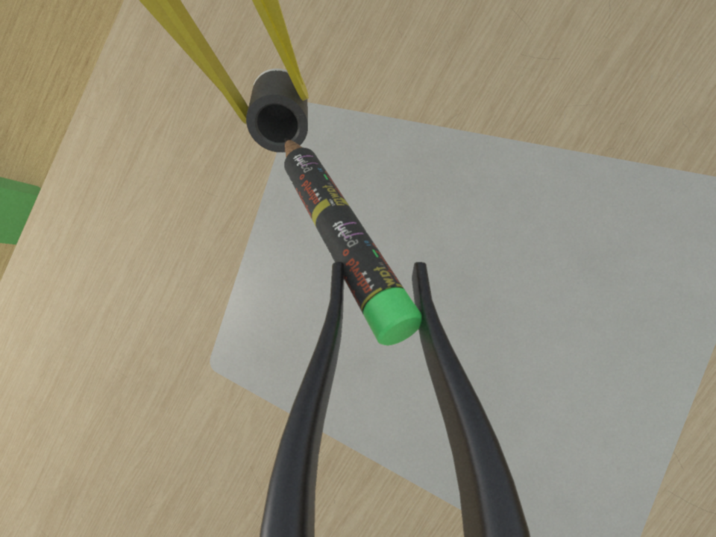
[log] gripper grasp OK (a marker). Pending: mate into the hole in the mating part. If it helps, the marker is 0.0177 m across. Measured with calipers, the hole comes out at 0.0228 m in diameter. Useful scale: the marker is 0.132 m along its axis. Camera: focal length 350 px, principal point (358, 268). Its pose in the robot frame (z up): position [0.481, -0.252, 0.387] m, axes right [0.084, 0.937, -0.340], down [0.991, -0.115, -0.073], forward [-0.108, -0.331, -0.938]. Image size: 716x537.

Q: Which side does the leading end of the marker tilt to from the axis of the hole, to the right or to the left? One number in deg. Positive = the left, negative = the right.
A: 19
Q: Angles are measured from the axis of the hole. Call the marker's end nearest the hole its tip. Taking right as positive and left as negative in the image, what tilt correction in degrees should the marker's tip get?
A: 19°
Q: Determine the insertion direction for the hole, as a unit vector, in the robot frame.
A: [-0.83, -0.22, -0.51]
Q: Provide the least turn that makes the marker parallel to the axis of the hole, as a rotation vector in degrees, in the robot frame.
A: [10, -7, -14]
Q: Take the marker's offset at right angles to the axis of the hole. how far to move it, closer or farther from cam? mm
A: closer, 1.8 mm
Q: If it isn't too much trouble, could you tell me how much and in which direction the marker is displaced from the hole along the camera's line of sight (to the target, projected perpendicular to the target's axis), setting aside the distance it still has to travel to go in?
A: 1.8 mm away from the camera
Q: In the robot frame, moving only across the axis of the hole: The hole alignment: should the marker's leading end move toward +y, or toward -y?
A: -y
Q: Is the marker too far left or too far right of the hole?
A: right
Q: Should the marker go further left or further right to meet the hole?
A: left
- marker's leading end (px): (286, 138)
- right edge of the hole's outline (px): (297, 128)
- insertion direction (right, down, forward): [-0.10, -0.76, 0.64]
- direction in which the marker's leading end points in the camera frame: [-0.42, -0.71, 0.57]
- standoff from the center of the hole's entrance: 9.8 mm
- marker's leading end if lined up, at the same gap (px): (276, 134)
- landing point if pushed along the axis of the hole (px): (286, 130)
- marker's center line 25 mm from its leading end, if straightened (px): (284, 164)
